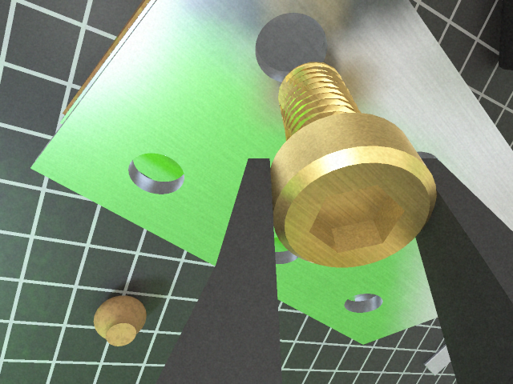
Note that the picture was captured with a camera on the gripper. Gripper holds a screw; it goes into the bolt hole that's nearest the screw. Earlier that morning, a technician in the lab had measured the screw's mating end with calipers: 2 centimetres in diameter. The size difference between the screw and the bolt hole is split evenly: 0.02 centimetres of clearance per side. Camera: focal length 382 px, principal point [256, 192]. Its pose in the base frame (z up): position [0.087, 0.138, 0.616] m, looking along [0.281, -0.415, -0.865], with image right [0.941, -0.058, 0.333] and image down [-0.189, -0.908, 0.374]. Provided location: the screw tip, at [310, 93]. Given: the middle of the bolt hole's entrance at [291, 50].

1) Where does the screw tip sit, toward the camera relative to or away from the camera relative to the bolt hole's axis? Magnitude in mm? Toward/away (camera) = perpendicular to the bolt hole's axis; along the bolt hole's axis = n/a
away, 12.9 mm

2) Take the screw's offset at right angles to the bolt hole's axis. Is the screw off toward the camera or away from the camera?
away from the camera

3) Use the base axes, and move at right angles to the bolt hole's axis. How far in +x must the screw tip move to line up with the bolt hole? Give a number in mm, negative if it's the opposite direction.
-6.7

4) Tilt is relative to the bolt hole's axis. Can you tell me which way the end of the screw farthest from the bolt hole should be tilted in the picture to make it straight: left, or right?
Left

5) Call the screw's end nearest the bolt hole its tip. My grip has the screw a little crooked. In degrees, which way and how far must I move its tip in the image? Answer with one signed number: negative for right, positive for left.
-4°

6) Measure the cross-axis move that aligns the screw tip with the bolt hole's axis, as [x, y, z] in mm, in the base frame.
[-6.7, 11.4, 1.9]

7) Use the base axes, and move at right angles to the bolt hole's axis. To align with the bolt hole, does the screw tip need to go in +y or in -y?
+y

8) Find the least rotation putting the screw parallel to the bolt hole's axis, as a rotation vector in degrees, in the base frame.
[5, -3, 1]

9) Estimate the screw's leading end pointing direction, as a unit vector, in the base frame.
[0.29, 0.26, -0.92]

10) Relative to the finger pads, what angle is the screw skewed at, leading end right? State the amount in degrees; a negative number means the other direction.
-3

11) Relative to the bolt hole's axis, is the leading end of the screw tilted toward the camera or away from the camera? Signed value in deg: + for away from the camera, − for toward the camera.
4

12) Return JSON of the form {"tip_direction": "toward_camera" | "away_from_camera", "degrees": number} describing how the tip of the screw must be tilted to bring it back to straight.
{"tip_direction": "toward_camera", "degrees": 4}

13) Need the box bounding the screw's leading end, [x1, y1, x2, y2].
[280, 63, 340, 119]

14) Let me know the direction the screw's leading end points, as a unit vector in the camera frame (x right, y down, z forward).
[-0.05, -0.64, 0.77]

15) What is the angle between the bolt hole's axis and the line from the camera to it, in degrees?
24°

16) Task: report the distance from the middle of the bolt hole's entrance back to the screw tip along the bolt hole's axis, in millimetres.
3.2 mm

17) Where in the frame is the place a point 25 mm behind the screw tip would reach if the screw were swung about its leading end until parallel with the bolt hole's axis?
[320, 144]

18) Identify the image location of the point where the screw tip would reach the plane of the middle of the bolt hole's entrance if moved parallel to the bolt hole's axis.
[309, 87]
